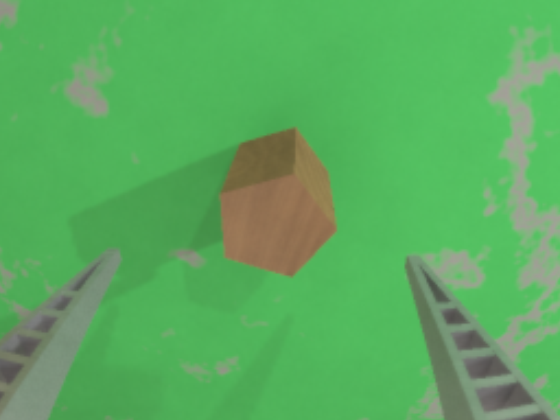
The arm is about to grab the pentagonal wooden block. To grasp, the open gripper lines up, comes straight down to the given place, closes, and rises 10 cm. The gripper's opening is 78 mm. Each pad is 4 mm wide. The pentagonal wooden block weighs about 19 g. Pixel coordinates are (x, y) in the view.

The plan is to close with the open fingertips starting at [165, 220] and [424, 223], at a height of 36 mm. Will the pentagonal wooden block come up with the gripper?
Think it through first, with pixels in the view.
Way in: clear.
The fingers overlap it by 5 mm from their tips.
Width at the pads: 32 mm
Once gripped, the pads press on it head-on.
Weight: about 19 g
Center of mass: [277, 195], 2 mm horizontally from the middle of where it's gripped
The pads can hold that.
Answer: Yes.
